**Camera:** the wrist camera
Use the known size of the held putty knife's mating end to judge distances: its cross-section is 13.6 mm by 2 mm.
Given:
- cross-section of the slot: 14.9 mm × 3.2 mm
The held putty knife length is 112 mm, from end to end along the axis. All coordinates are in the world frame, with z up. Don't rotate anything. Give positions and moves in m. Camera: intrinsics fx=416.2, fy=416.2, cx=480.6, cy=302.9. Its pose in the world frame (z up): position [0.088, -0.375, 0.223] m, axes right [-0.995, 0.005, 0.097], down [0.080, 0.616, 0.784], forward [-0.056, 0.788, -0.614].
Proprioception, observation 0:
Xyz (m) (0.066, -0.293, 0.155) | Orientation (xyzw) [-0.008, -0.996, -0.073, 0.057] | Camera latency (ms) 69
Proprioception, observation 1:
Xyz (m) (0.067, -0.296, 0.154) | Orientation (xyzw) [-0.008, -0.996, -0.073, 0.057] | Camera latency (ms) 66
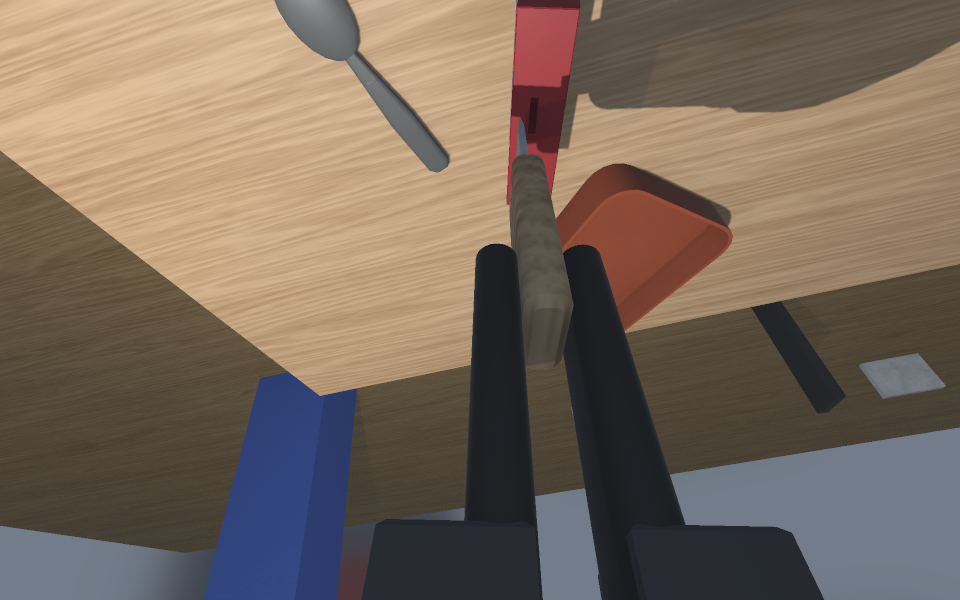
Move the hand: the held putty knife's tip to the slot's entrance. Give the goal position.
(0.061, -0.301, 0.151)
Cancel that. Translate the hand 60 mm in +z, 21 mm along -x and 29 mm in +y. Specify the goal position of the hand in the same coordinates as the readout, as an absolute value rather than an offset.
(0.046, -0.267, 0.214)
